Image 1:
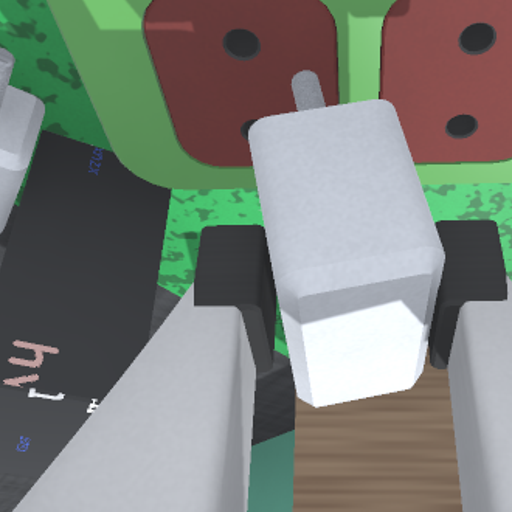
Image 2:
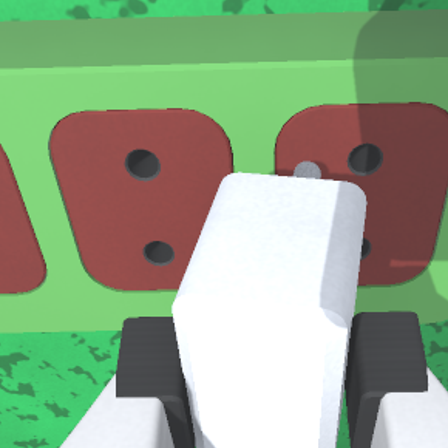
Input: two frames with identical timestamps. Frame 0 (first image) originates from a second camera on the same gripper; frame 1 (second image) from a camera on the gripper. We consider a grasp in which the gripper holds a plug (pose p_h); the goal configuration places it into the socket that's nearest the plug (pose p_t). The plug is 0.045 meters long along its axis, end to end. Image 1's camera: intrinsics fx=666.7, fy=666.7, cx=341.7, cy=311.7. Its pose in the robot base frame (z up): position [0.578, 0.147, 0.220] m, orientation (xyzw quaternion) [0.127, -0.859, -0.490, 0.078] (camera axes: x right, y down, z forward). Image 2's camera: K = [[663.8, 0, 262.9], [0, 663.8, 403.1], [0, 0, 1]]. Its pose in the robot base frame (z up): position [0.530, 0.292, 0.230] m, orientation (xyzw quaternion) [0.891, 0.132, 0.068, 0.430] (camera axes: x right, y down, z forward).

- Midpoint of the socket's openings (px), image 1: (249, 91)
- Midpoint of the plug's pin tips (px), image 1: (308, 123)
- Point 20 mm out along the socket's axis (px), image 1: (242, 178)
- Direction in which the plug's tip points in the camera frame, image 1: [-0.20, -0.85, 0.49]
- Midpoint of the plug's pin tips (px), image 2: (306, 220)
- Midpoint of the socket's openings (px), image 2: (360, 207)
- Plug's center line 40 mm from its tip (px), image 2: (264, 395)
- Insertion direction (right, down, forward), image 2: [-0.01, -0.78, 0.62]
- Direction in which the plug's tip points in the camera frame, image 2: [0.18, -0.77, 0.61]
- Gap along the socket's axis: 0.6 cm
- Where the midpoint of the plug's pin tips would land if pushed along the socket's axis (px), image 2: (304, 199)
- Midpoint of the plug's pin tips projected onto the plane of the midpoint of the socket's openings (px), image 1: (308, 98)
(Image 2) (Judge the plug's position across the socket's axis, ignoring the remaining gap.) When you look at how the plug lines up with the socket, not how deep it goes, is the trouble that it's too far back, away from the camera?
No
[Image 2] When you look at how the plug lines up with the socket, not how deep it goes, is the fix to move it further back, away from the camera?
Yes
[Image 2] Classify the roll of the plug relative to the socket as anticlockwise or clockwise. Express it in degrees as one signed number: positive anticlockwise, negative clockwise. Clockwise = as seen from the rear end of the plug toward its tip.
0
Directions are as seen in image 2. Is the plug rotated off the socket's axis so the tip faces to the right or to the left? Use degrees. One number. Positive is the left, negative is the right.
-11
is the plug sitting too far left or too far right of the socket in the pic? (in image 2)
too far left
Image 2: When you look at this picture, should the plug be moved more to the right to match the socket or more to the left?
right
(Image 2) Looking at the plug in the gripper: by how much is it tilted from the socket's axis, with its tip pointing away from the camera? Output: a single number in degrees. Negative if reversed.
2
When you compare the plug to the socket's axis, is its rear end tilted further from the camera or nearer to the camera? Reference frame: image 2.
Nearer
